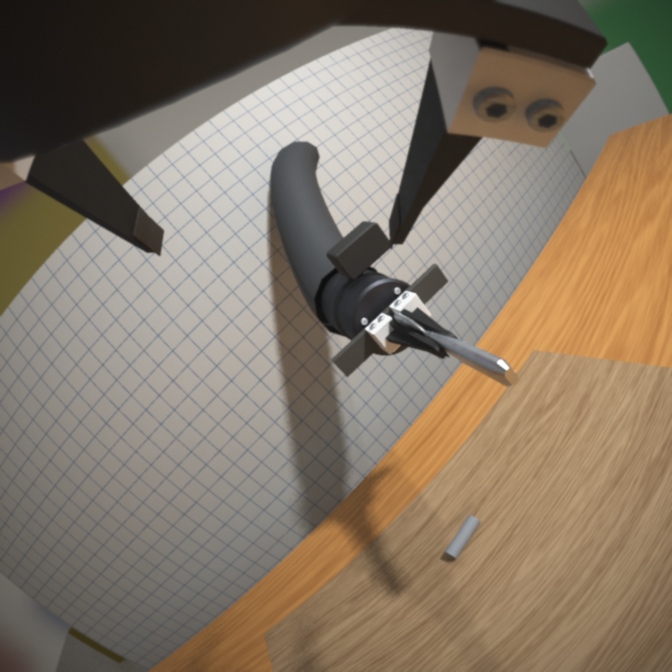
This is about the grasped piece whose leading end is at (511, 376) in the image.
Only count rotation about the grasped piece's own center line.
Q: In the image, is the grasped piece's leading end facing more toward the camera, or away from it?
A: toward
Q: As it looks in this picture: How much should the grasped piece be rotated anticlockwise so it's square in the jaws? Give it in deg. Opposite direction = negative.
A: -8
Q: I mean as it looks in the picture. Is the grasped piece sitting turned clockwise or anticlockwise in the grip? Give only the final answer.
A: anticlockwise
